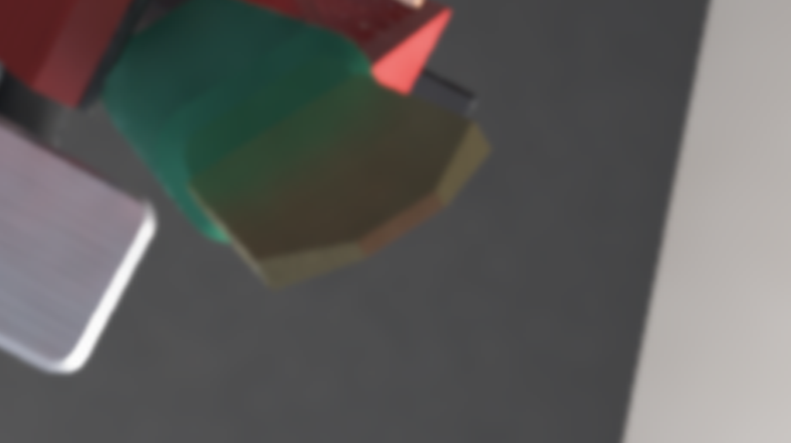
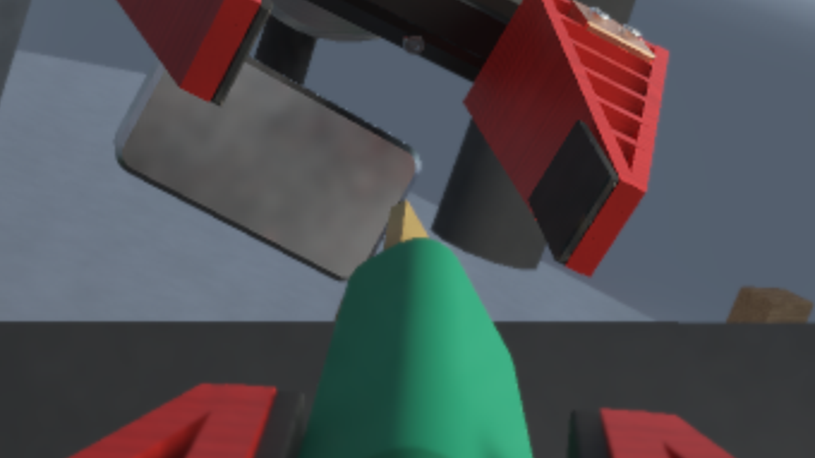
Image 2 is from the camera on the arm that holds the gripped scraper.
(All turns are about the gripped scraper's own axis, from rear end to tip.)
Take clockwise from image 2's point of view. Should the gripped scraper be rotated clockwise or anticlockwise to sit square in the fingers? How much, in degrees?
Clockwise, 32°

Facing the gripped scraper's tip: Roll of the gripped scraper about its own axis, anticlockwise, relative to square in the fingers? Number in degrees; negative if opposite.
-32
